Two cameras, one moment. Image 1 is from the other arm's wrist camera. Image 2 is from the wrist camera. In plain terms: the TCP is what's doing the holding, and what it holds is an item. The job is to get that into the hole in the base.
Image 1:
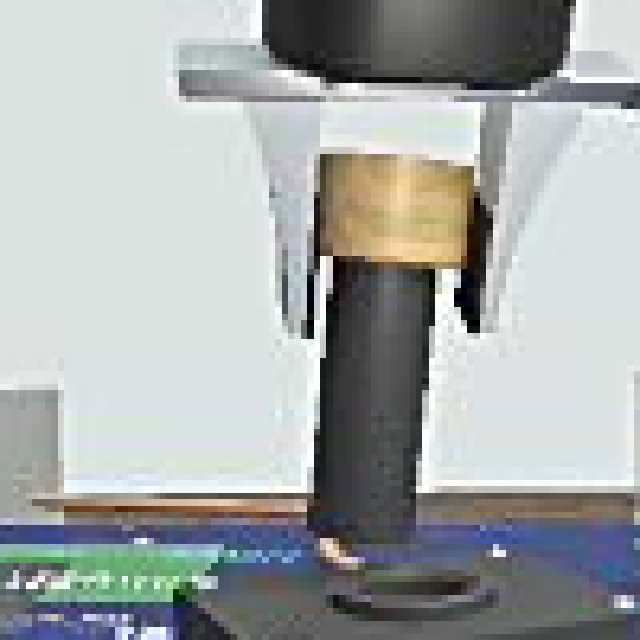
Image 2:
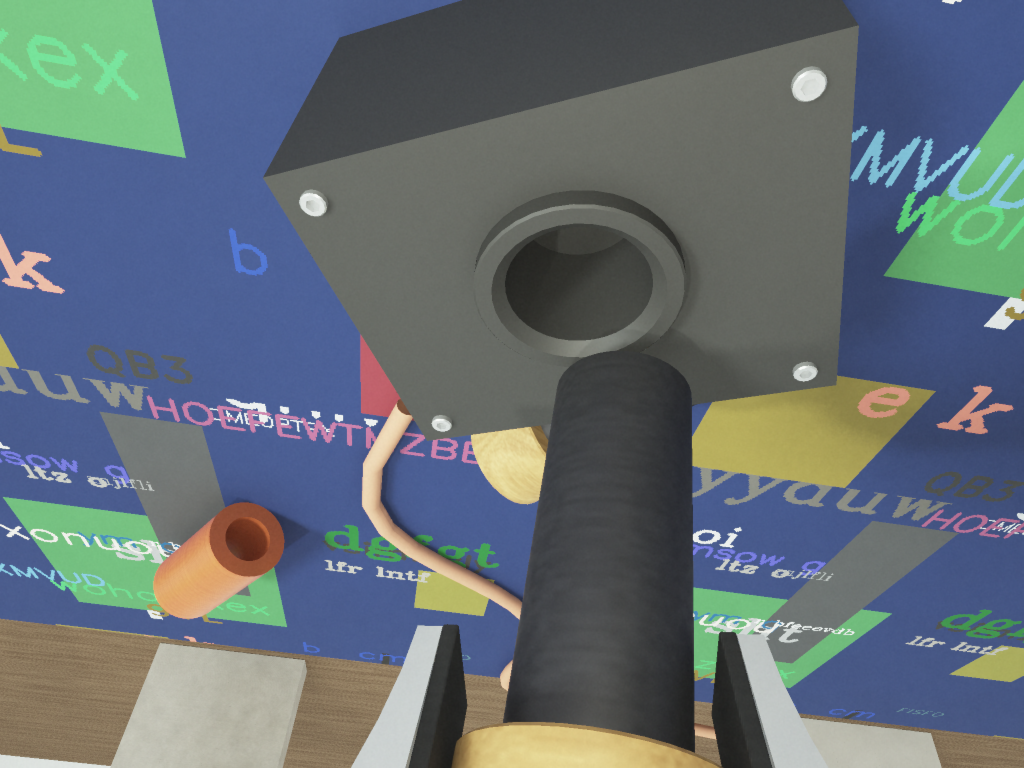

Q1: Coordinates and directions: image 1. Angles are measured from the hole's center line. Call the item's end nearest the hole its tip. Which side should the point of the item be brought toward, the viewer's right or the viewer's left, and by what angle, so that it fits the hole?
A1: The viewer's right, 5.8°
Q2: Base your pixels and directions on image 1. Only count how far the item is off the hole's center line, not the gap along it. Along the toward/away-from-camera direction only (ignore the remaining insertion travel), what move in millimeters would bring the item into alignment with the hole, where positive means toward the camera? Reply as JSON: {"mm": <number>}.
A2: {"mm": 14.5}
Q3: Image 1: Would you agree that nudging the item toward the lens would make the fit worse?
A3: No
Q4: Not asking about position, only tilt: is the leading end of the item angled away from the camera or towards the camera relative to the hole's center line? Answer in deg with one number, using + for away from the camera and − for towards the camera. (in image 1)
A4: -0.8
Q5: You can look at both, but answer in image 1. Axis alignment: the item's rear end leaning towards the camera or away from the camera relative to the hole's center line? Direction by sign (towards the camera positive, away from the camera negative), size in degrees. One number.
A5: -0.8
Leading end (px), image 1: [360, 533]
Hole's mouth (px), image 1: [411, 582]
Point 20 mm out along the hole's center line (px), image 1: [410, 483]
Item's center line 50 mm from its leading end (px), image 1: [382, 291]
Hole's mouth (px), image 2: [578, 296]
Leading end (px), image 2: [623, 398]
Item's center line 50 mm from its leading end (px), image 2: [598, 713]
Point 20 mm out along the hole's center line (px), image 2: [578, 392]
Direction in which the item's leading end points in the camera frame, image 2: [0.16, -0.74, 0.66]
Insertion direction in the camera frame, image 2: [0.06, -0.74, 0.67]
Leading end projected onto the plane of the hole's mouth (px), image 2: [621, 367]
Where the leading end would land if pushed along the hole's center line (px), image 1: [360, 566]
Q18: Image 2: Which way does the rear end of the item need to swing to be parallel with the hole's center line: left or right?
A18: Right
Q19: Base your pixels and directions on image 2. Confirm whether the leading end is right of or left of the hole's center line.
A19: Right
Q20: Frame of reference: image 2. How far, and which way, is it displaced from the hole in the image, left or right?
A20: 6.6 mm right
